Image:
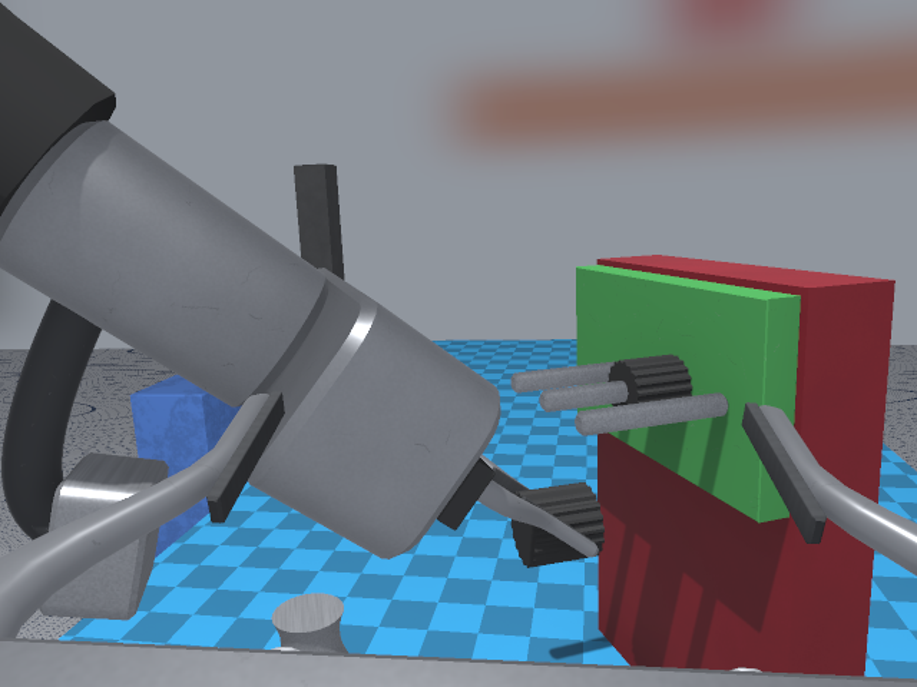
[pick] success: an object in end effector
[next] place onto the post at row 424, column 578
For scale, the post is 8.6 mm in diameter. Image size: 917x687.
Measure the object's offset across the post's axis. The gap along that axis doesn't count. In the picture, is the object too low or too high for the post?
It's too low in the picture.
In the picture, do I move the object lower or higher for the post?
Move it higher in the picture.
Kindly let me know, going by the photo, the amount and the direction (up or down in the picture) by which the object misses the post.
Down, 32.0 mm
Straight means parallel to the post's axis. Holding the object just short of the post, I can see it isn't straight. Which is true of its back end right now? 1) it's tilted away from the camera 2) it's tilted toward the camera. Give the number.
1
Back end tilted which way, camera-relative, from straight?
Away from the camera.
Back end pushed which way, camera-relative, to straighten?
Toward the camera.
